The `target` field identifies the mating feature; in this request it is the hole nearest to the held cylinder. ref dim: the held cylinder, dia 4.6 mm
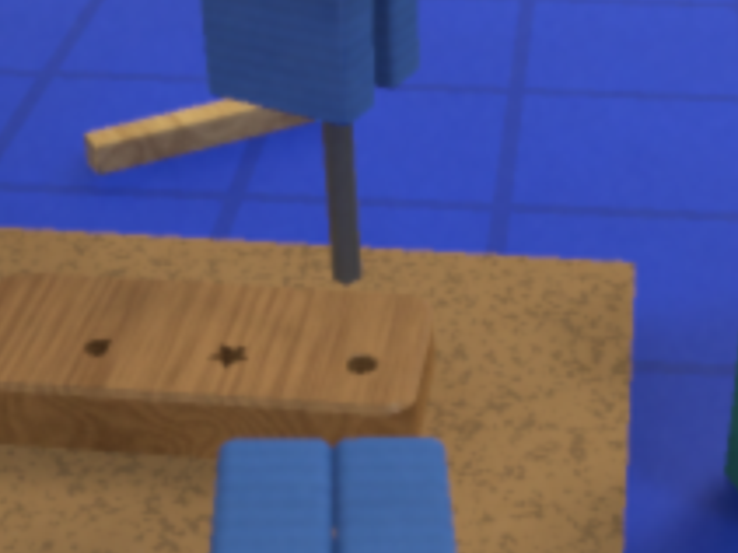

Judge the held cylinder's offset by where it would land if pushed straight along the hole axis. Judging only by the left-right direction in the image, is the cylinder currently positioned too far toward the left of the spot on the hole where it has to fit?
Yes

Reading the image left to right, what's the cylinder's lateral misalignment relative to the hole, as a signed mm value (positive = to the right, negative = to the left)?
-2 mm
